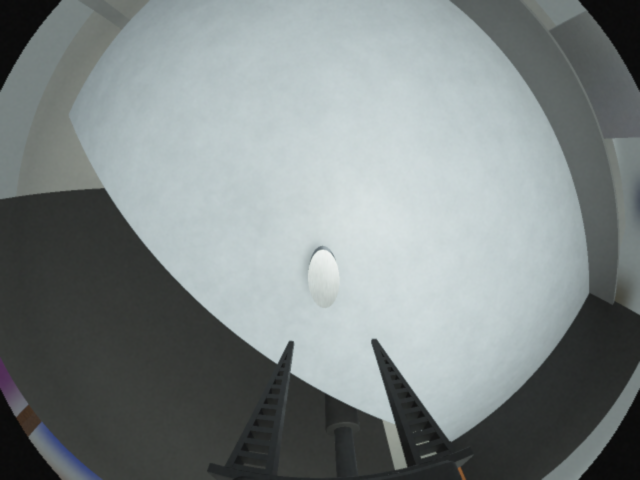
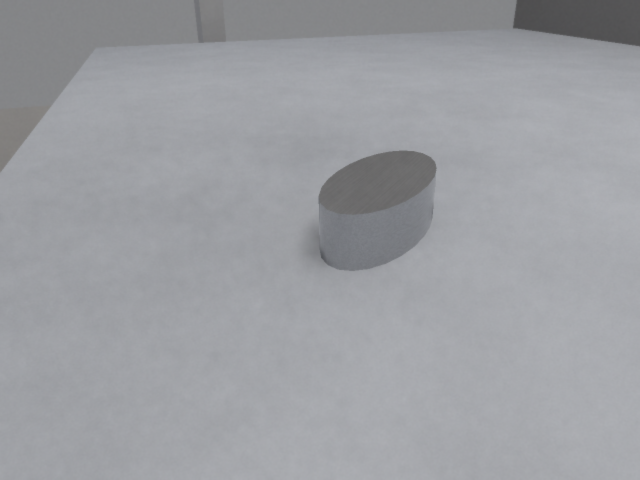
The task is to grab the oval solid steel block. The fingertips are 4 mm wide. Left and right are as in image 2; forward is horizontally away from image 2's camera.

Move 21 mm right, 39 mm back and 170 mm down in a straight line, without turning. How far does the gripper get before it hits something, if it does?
About 159 mm
